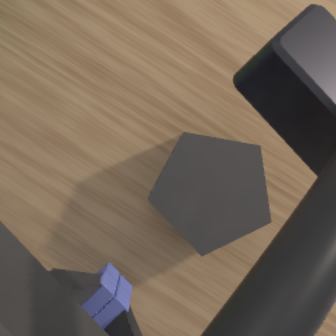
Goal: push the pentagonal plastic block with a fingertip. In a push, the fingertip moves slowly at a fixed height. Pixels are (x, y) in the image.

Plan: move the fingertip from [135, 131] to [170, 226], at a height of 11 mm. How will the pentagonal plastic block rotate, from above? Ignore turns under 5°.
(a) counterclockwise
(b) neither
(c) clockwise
a
